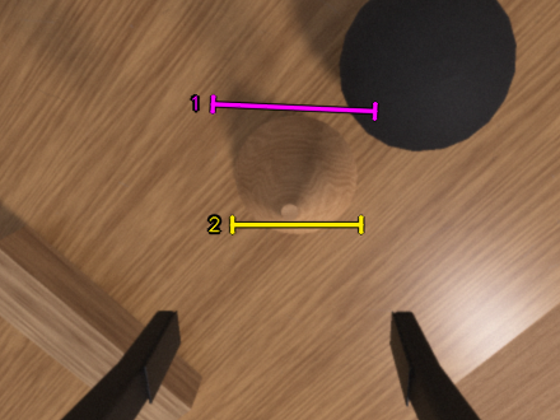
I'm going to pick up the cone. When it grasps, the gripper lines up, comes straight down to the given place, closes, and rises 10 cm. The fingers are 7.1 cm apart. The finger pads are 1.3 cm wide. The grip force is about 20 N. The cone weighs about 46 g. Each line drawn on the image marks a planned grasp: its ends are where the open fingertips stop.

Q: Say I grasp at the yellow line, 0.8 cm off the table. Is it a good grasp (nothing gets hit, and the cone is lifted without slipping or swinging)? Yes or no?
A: No
